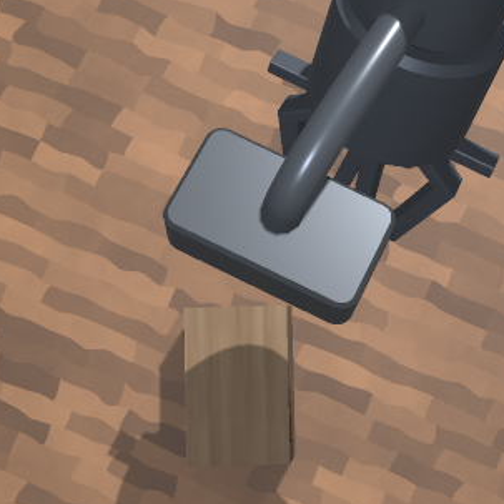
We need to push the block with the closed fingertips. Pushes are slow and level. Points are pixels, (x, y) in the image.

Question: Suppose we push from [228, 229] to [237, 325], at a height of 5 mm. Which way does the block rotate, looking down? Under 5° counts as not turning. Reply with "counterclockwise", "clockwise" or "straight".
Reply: straight
